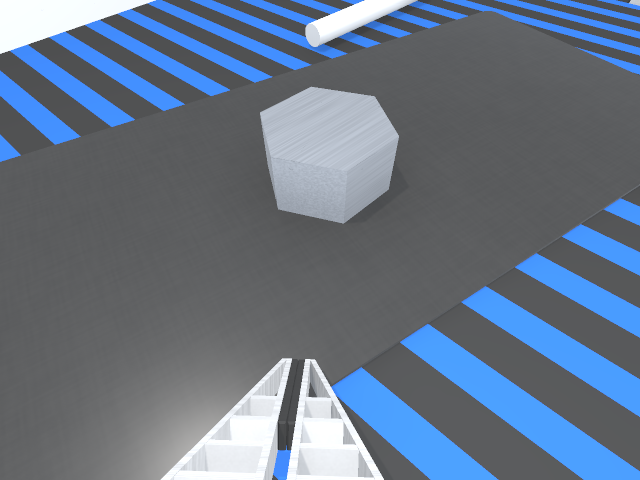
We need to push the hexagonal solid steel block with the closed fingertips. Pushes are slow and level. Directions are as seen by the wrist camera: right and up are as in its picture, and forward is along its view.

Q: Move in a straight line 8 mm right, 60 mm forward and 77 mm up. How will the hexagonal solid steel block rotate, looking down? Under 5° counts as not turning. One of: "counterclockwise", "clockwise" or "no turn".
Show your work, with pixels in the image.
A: The push goes from [298, 369] to [320, 182].
In the image, it goes mostly up.
The center of mass is at [326, 152]. Projected to the push's height, it's at [326, 166].
The push's line passes through the center of mass.
Pushing up, through the center of mass, slides it with almost no turn.
Answer: no turn

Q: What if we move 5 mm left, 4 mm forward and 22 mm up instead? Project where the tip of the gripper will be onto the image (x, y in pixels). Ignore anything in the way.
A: [286, 306]

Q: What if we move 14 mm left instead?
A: [258, 369]
